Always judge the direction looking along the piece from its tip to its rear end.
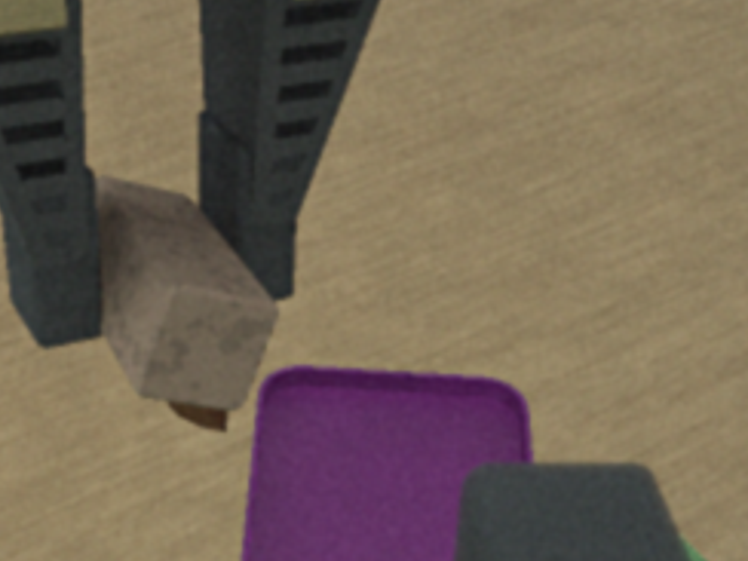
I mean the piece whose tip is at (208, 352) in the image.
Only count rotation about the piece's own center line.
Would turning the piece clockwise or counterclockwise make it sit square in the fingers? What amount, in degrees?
21° counterclockwise
